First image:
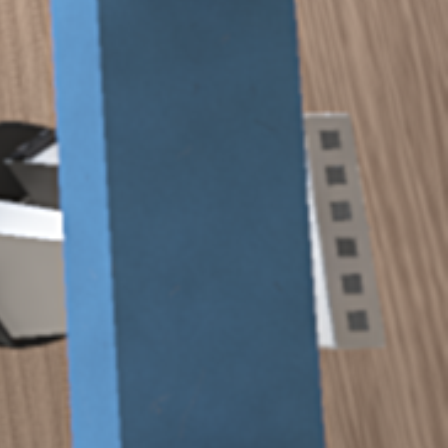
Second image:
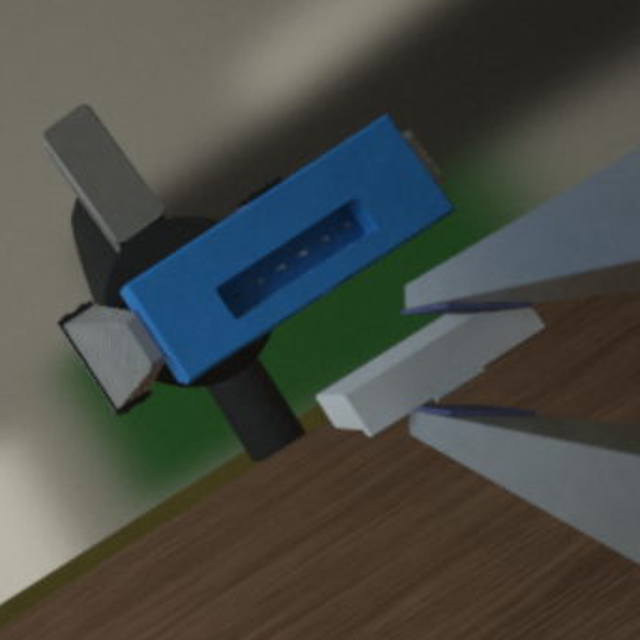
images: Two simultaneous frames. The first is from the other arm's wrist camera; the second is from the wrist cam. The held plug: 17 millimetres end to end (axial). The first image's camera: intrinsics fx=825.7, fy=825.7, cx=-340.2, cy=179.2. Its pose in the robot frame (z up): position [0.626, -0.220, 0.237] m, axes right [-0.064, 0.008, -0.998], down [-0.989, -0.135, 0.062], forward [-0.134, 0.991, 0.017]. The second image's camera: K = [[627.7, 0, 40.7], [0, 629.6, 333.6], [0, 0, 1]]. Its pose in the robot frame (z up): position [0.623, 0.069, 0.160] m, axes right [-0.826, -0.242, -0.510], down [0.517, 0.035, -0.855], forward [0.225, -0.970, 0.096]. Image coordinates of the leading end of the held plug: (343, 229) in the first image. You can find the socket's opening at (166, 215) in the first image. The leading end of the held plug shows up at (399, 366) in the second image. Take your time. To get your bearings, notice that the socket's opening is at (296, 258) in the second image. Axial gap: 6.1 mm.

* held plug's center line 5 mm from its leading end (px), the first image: (320, 231)
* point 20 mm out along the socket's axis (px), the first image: (104, 217)
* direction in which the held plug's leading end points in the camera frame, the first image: [-0.01, -0.13, -0.99]
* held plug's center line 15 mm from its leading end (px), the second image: (440, 361)
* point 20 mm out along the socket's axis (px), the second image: (329, 242)
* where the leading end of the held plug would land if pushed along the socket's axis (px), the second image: (386, 366)
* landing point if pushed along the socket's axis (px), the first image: (373, 229)
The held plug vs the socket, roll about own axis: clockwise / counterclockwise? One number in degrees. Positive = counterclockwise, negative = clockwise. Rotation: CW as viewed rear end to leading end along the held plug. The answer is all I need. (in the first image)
-1.5
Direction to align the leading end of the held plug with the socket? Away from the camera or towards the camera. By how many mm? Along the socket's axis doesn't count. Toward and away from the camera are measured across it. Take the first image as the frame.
towards, 31.9 mm
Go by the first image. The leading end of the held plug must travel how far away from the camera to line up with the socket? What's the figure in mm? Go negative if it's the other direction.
-31.9
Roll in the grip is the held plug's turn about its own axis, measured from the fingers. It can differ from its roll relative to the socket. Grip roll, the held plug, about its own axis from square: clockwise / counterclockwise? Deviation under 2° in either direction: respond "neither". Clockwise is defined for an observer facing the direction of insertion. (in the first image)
counterclockwise
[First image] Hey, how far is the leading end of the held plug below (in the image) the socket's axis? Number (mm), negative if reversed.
2.3
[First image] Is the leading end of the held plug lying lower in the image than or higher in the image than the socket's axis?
lower
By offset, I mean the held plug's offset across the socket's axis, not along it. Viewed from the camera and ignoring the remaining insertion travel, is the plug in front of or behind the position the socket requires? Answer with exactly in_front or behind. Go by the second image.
behind
